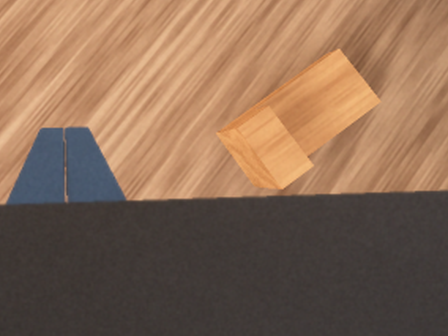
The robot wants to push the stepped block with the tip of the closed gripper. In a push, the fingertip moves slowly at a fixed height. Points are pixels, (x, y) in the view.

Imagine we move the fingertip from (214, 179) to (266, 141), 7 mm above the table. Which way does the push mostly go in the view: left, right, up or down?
right

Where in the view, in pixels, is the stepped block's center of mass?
(289, 124)

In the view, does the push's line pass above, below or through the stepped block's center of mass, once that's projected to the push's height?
Through it

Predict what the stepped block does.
It slides along with almost no turn.
